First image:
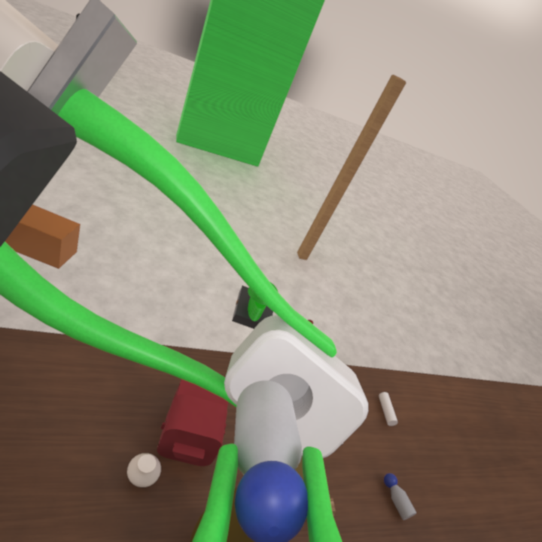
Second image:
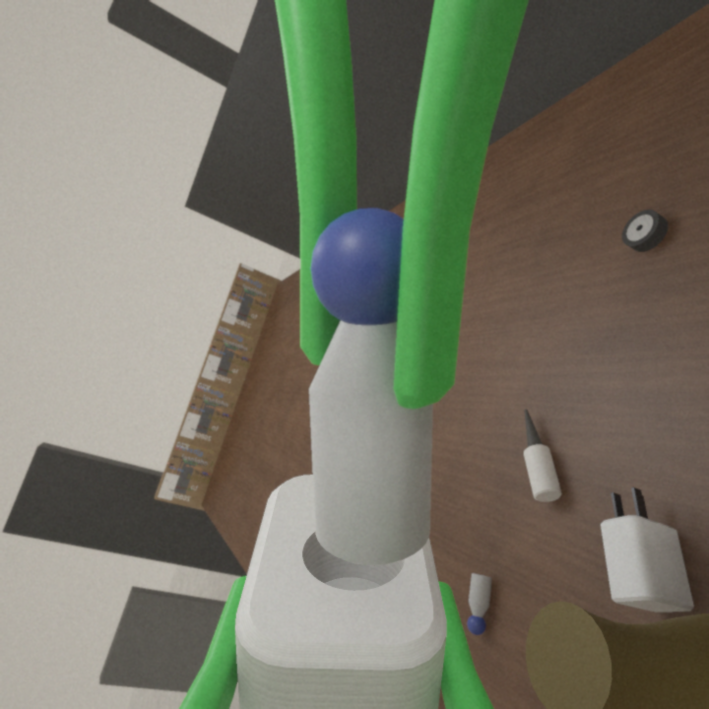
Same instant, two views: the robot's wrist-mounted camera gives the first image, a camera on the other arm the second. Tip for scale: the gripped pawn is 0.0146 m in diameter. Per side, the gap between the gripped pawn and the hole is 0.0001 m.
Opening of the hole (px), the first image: (286, 398)
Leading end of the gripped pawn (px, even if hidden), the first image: (264, 405)
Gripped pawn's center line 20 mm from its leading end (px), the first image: (268, 454)
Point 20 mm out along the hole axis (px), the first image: (288, 440)
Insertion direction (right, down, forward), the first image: [0.02, -0.18, 0.98]
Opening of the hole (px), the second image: (353, 552)
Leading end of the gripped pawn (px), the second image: (372, 530)
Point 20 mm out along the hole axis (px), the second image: (358, 427)
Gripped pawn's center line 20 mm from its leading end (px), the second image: (370, 382)
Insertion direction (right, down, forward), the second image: [-0.03, 0.95, 0.31]
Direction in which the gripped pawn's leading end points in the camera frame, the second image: [0.02, 0.96, 0.26]
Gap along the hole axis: 8.5 mm
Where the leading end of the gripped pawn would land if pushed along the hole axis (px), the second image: (369, 583)
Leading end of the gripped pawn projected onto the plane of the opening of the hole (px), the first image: (265, 390)
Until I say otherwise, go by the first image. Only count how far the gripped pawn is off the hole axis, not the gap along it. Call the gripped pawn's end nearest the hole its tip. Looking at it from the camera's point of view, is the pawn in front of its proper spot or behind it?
front
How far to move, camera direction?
2.3 mm away from the camera.
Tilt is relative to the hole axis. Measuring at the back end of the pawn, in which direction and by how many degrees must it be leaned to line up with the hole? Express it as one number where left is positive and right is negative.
+4°
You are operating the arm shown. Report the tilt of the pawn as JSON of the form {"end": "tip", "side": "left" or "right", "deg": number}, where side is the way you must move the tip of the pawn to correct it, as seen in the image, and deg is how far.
{"end": "tip", "side": "right", "deg": 4}
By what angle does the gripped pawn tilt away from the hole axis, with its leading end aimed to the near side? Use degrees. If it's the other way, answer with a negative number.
0
